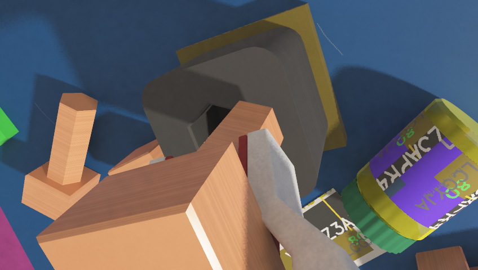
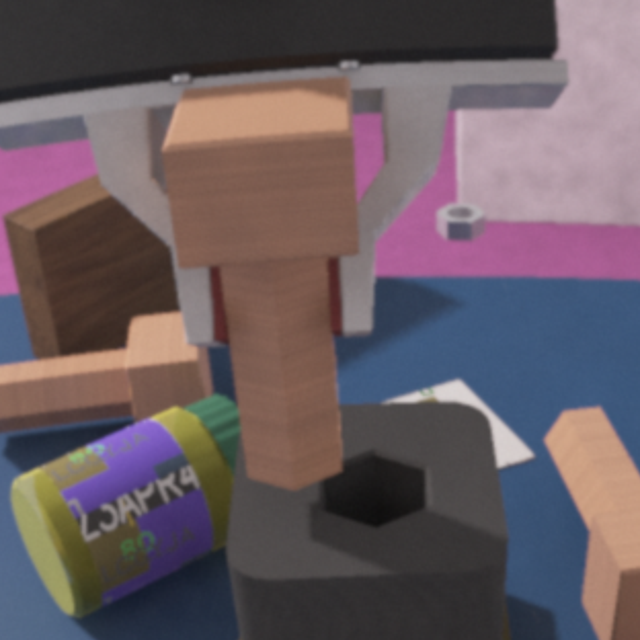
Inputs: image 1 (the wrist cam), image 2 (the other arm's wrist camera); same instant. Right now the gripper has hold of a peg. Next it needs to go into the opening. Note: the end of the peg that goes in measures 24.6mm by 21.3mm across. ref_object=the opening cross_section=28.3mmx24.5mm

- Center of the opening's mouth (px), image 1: (220, 135)
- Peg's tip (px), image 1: (251, 130)
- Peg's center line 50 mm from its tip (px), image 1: (207, 201)
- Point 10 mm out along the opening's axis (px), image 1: (212, 145)
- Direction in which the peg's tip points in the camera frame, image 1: [0.25, -0.38, 0.89]
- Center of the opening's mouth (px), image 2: (375, 486)
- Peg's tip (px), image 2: (295, 458)
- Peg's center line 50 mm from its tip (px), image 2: (275, 264)
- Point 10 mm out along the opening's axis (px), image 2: (373, 453)
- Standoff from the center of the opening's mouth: 11.4 mm
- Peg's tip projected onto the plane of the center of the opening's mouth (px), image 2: (298, 496)
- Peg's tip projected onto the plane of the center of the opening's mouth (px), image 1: (258, 120)

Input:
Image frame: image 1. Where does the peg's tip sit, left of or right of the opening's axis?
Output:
Right

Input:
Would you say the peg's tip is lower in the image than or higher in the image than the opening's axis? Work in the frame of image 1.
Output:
Higher

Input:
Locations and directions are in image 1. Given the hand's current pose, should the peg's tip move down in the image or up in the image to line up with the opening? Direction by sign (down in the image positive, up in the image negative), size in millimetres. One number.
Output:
8.6

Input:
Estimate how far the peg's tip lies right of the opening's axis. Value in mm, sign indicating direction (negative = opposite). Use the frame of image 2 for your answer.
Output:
-18.1

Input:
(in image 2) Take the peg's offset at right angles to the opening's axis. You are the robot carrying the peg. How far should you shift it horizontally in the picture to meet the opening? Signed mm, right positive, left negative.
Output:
+18.1 mm
